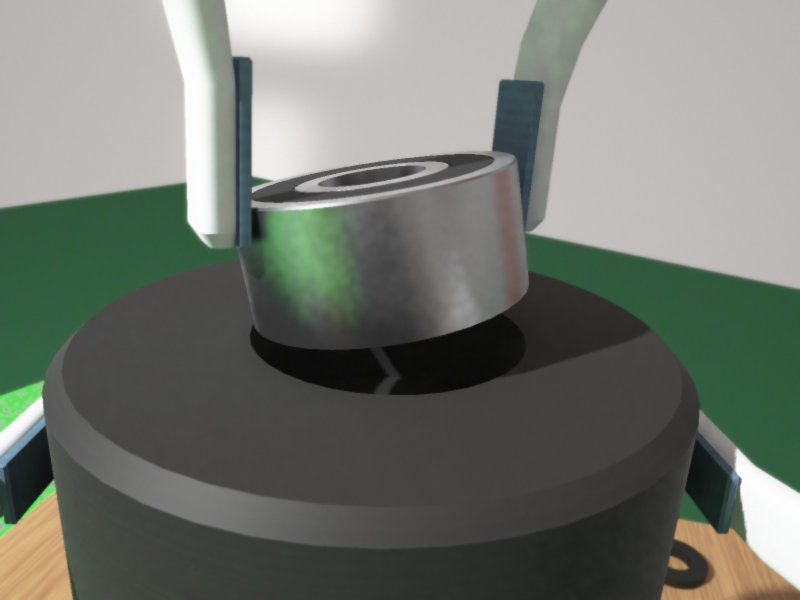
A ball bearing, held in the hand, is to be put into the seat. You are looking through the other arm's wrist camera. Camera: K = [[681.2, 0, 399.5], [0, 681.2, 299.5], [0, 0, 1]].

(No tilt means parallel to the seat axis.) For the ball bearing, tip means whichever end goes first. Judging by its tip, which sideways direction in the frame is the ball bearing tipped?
Right
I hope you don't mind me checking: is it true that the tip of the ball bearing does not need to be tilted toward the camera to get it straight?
Yes
